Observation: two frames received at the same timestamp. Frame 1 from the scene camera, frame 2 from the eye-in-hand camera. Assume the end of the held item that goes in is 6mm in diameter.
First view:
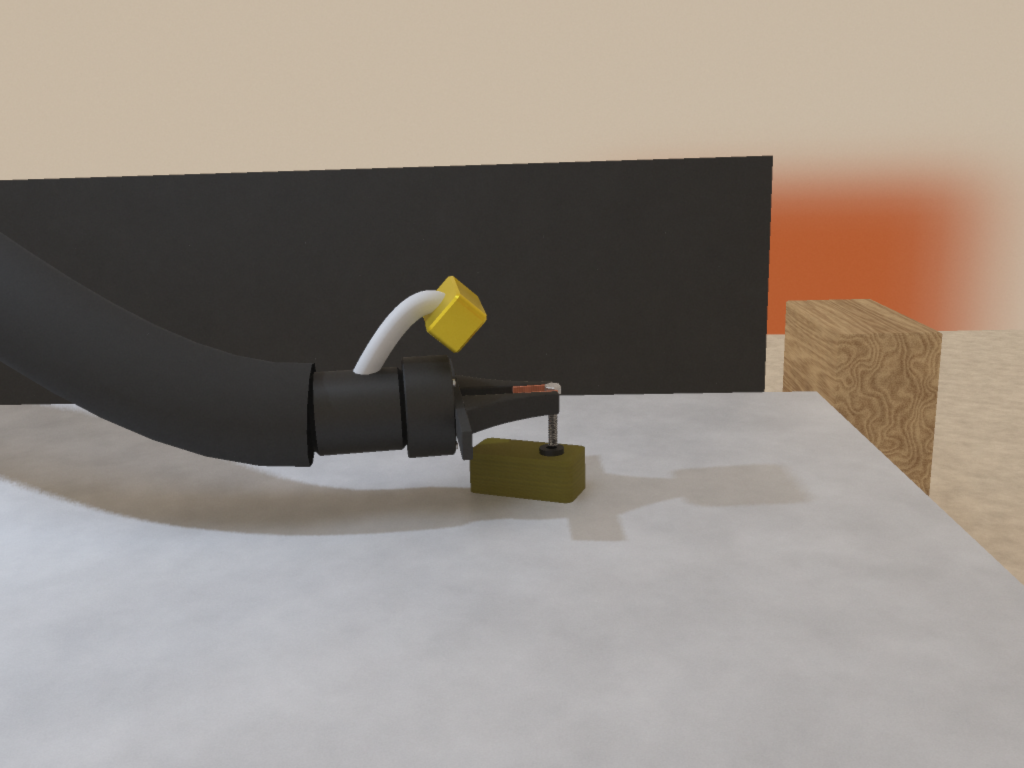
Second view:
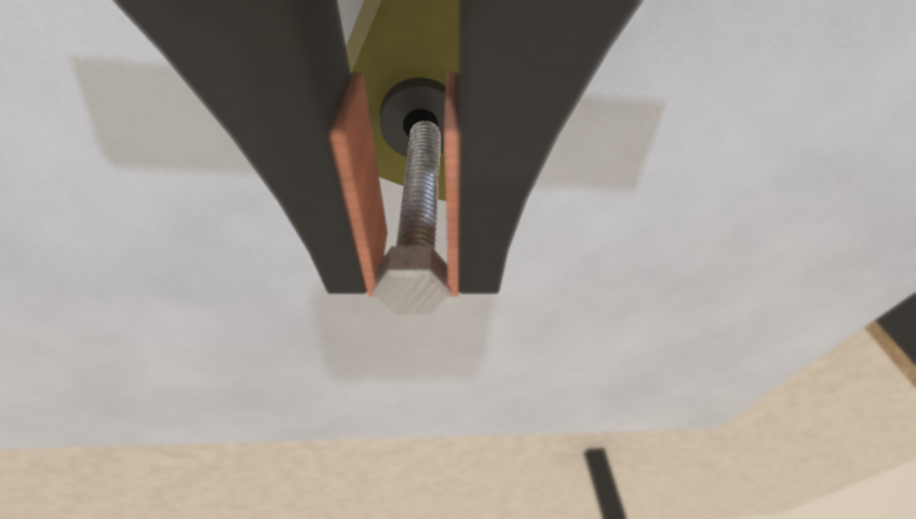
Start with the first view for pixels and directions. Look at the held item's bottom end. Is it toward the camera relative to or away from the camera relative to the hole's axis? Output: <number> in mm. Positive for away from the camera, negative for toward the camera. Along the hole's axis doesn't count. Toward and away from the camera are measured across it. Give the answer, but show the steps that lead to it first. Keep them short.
The first view: leading end at [552, 444], hole at [551, 447]
The second view: leading end at [425, 133], hole at [420, 125]
Let g be the gap along the axis, d the offset away from the first view's camera, and s the offset to the right in the first view
s ≈ 0.8 mm
In the first view it looks 1.7 mm out along the axis: 0.95 g + 0.3 d = 1.7
In the second view it looks 0.8 mm across the axis (right is positive): 0.98 d - 0.21 s = 0.8
Solving: g = 1.5 mm, d = 1.0 mm
=> +1.0

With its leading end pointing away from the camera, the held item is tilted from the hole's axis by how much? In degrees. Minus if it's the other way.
+6

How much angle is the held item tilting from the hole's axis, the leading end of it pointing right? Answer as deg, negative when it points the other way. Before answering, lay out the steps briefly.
Leading end at [552, 444]
30 mm back along its center line: [552, 400]
If it were straight, that would be at [551, 398]
The difference has a component of 0.8 px right
At about 1.61 px/mm, that's 0.8 / 1.61 = 0.5 mm
Its rear end leans asin(0.5 / 30) = 1° that way, so its leading end points left
=> -1

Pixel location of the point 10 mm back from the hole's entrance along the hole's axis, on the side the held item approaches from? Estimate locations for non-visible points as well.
[551, 432]

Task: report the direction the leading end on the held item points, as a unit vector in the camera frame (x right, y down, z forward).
[0.02, 0.94, 0.34]

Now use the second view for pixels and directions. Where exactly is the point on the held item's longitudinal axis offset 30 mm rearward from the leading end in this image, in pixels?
[416, 244]

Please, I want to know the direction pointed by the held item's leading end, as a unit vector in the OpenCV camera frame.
[0.00, -0.74, 0.68]

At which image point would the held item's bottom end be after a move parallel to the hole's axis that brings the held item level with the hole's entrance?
[425, 129]

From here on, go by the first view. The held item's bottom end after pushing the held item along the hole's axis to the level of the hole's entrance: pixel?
[552, 446]
